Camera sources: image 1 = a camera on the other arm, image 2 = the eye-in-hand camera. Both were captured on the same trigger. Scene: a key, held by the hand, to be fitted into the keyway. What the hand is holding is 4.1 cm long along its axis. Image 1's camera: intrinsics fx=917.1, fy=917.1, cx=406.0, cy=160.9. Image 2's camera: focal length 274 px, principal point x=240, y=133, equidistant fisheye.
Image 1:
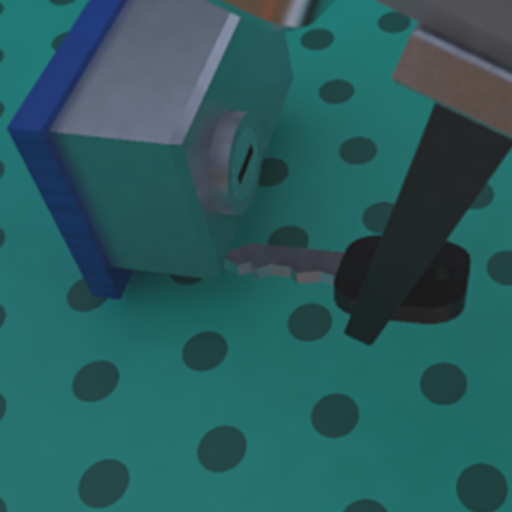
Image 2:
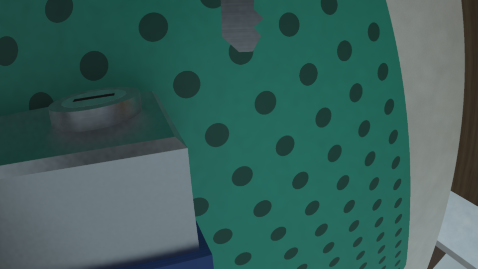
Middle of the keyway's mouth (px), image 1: x=245, y=163
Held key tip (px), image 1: x=226, y=259
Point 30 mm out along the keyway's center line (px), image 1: x=393, y=180
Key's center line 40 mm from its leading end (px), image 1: x=464, y=282
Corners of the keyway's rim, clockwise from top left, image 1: x=251, y=142, x=253, y=151, x=239, y=186, x=237, y=176
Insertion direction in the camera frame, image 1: [-0.98, -0.10, 0.14]
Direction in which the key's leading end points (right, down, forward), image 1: [-0.99, -0.08, 0.12]
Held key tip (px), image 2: x=245, y=51
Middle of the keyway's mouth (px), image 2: x=93, y=97
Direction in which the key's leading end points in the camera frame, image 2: [0.04, 0.93, 0.38]
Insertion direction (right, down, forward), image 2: [0.01, 0.93, 0.37]
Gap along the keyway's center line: 7.7 mm
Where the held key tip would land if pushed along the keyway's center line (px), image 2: x=245, y=90
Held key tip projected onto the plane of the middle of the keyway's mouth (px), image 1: x=182, y=254
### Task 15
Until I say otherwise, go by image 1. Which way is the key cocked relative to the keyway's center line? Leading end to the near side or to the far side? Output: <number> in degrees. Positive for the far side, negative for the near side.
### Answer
-1
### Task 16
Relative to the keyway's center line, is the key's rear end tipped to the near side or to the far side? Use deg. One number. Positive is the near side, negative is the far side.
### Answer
-1
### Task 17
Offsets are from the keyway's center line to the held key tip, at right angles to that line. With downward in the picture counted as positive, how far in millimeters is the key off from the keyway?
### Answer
+17.7 mm
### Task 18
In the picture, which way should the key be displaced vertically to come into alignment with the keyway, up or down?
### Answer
Up
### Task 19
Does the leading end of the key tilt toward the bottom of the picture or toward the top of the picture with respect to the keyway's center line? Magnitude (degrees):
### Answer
Down, 1°
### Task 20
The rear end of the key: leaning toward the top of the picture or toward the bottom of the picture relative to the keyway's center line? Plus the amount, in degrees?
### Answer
Up, 1°
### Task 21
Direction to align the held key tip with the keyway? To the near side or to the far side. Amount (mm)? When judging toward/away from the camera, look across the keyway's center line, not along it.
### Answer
Far side, 27.1 mm
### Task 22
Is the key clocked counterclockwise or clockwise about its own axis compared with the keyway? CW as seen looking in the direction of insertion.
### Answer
Clockwise
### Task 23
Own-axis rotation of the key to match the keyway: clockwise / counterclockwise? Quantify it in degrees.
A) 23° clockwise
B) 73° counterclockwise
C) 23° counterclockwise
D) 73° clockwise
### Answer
C
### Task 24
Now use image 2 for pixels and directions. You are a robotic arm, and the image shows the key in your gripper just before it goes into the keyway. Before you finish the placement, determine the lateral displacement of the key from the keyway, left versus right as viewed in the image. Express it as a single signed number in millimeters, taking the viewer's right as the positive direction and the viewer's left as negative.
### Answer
+31.6 mm
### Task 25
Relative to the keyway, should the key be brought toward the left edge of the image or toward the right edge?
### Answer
It should be brought toward the left edge.
